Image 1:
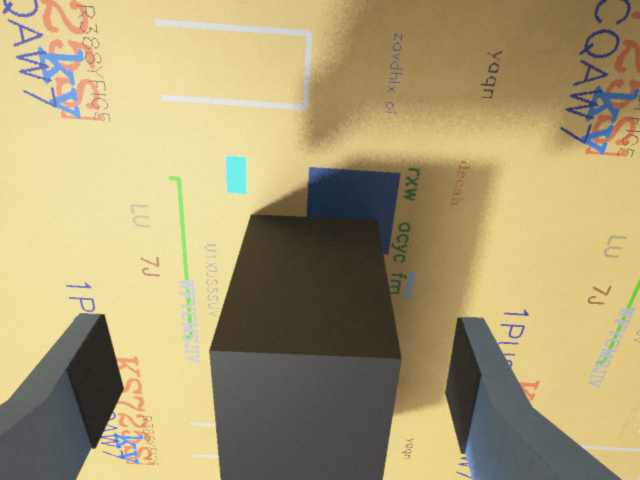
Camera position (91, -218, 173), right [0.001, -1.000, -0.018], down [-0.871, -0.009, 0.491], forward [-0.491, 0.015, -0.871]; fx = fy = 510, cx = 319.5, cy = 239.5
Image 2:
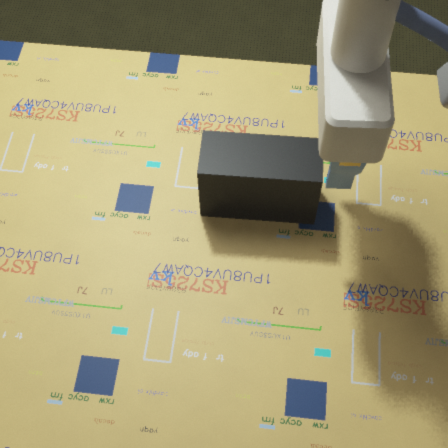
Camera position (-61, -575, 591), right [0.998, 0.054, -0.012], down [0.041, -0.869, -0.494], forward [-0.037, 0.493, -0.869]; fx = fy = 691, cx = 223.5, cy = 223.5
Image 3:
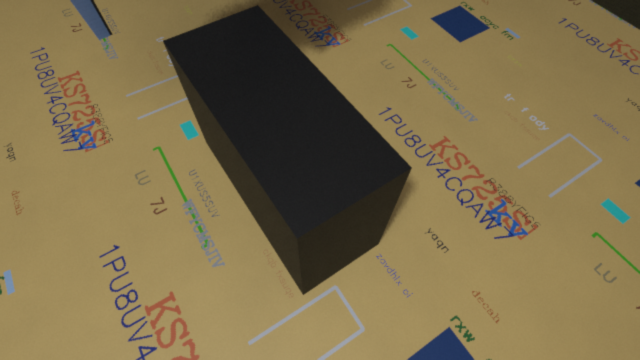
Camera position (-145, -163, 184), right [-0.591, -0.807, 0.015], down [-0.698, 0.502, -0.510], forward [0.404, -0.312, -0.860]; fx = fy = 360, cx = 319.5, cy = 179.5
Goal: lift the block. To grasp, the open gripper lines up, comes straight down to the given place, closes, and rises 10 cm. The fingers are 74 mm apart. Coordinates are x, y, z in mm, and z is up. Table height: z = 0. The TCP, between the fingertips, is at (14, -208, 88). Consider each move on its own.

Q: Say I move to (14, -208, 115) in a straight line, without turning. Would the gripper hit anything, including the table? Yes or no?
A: No

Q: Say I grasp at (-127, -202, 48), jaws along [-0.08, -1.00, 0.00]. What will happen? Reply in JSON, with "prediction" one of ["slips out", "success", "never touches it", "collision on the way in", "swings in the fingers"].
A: {"prediction": "never touches it"}

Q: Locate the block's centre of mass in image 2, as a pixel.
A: (259, 178)

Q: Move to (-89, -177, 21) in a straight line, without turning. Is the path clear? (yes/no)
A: no

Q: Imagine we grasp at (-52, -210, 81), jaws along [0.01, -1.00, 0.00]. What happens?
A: The fingers miss it, and close on air.

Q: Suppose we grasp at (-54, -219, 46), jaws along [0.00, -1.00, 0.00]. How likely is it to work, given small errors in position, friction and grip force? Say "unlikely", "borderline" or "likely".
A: likely

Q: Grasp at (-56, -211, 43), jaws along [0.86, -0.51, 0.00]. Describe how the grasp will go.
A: A finger hits the block on the way in.

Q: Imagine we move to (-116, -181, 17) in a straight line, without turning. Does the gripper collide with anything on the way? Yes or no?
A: Yes

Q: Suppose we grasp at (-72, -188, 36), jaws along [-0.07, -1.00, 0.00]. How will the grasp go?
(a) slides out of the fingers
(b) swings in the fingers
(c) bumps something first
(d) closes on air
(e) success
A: c
